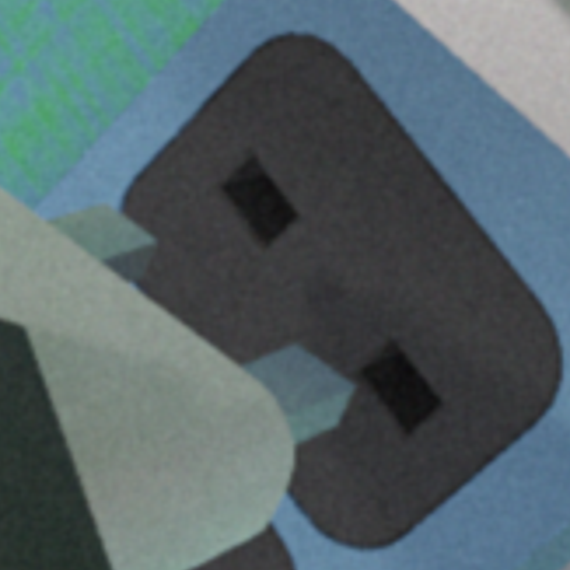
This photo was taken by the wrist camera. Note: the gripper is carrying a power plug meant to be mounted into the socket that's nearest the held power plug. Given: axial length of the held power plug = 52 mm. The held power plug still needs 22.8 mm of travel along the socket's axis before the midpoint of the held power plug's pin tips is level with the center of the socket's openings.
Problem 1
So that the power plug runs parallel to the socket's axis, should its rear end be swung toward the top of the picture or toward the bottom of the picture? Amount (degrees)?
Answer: 0°
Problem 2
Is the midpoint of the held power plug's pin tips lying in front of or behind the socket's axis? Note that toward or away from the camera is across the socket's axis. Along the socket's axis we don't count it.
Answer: In front
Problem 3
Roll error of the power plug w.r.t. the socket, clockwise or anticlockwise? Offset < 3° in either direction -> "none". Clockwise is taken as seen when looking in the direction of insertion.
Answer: Anticlockwise
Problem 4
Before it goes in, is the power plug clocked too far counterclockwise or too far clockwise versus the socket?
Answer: counterclockwise
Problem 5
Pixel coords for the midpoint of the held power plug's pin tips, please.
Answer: (221, 309)
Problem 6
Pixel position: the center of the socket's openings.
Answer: (326, 293)
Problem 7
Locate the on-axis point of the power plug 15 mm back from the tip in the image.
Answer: (115, 349)
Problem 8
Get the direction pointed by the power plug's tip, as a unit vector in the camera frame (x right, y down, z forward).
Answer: [0.61, -0.15, 0.78]
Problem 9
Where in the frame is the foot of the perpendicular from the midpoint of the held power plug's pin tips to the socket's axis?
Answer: (187, 346)
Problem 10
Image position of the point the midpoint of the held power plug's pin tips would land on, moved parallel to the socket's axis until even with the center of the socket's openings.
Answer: (360, 258)
